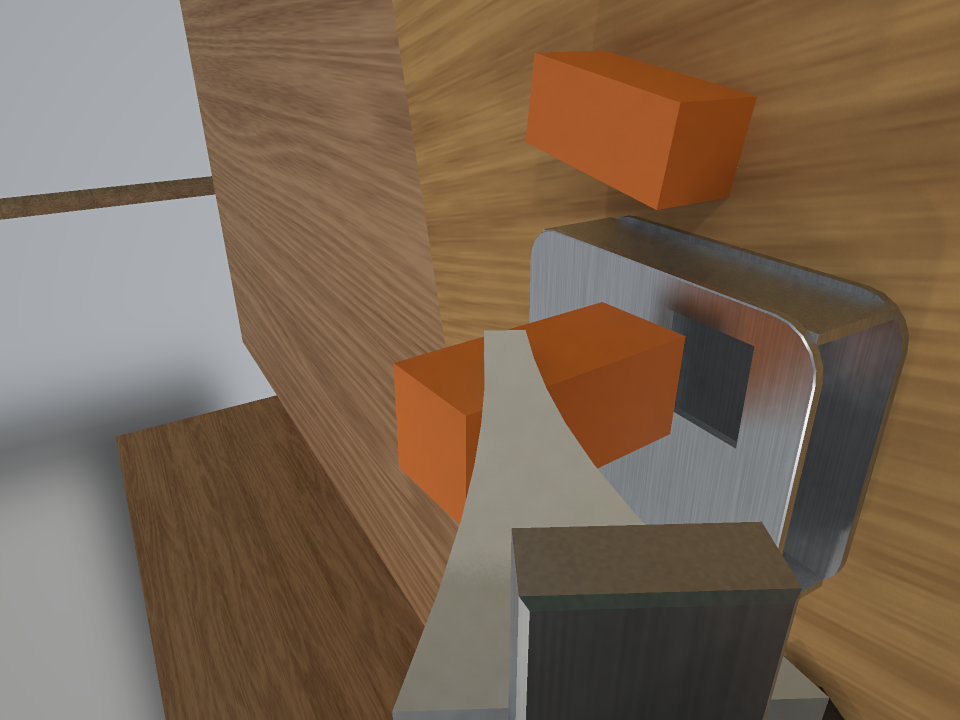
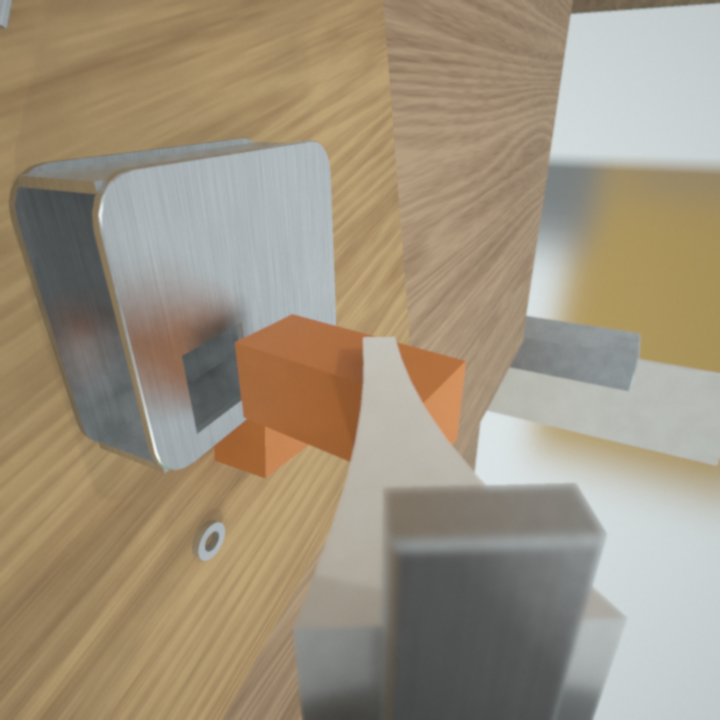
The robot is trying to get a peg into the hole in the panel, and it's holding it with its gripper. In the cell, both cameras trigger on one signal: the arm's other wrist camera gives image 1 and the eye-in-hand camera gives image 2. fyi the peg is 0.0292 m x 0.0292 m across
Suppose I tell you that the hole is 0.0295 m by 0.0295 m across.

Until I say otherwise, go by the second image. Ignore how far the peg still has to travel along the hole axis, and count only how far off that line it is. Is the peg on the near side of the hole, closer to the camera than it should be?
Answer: No
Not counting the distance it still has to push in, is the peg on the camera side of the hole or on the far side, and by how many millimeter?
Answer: On the far side, 11.4 mm.
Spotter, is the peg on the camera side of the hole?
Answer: No
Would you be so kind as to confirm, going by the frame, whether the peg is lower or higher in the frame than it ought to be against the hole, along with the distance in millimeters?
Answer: Higher, 8.3 mm
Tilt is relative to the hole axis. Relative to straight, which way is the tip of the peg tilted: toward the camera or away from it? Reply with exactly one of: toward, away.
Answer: away
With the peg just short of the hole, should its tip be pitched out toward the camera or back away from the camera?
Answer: Out toward the camera
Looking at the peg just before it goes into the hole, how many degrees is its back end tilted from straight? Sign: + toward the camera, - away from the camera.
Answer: +4°
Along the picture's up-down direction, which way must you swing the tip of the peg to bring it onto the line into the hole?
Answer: Downward
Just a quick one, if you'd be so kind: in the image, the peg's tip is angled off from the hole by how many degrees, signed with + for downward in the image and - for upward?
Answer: -4°
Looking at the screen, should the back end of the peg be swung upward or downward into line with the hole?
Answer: upward
